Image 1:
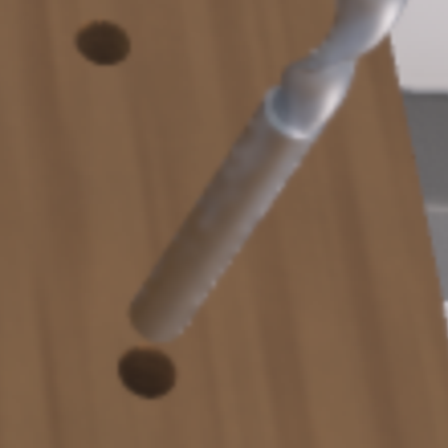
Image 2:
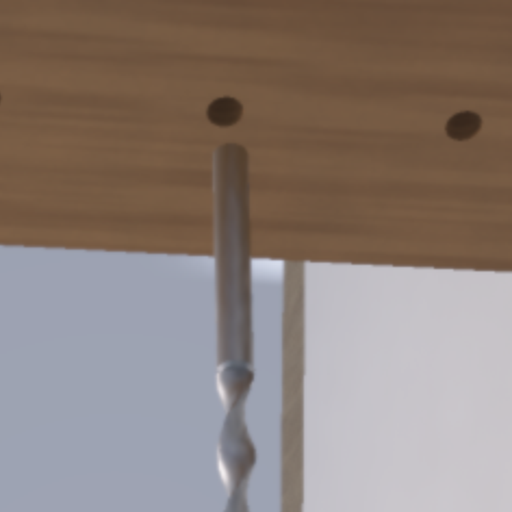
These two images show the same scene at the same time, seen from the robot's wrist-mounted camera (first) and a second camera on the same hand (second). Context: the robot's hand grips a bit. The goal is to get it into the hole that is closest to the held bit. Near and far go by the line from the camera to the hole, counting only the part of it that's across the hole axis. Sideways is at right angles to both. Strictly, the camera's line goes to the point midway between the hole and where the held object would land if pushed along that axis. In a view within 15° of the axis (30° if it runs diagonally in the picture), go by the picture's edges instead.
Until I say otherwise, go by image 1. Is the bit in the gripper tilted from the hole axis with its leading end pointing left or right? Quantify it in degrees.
5° left

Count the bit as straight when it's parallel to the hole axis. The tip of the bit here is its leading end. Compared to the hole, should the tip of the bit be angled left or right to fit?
Right.
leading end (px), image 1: (154, 319)
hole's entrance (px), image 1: (147, 371)
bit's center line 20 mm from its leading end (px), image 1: (276, 138)
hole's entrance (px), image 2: (225, 112)
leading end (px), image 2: (230, 153)
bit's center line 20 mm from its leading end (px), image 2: (234, 343)
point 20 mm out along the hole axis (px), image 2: (233, 277)
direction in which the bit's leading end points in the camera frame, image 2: [0.01, -0.90, 0.44]
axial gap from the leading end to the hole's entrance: 6.1 mm
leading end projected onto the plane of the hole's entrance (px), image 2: (227, 104)
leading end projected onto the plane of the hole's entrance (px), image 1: (133, 369)
